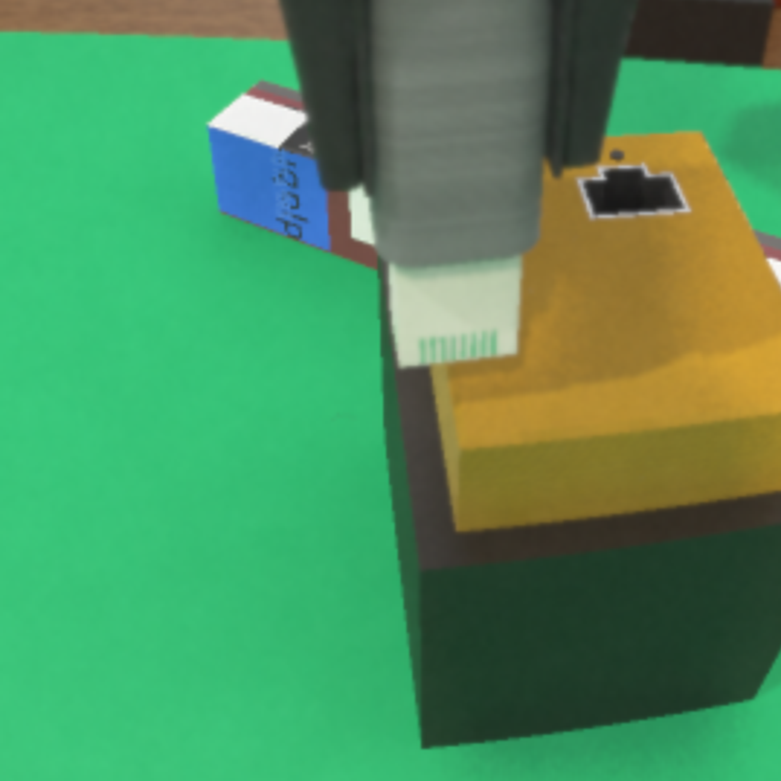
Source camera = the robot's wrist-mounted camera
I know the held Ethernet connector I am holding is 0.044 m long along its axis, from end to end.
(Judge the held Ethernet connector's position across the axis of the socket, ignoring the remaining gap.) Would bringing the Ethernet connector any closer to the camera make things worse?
Yes

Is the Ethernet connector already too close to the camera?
Yes

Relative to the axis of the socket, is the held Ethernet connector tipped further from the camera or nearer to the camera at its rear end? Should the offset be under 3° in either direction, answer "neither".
neither

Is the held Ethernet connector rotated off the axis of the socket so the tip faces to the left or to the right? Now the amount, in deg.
right, 1°

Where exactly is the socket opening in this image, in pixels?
(633, 195)

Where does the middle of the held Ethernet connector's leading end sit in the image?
(452, 338)

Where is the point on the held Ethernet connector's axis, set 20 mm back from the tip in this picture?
(452, 181)

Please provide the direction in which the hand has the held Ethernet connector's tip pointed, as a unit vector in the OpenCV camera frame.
[0.00, 0.79, 0.61]

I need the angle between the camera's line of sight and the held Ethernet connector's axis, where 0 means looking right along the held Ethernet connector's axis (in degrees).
44°

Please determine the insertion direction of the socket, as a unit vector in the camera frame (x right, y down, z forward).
[-0.02, 0.79, 0.61]

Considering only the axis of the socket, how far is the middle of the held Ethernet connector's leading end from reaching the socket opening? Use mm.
8.3 mm

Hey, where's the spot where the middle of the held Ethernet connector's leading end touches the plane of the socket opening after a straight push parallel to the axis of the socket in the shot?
(451, 392)

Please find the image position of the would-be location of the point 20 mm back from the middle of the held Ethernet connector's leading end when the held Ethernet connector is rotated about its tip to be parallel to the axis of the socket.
(457, 180)
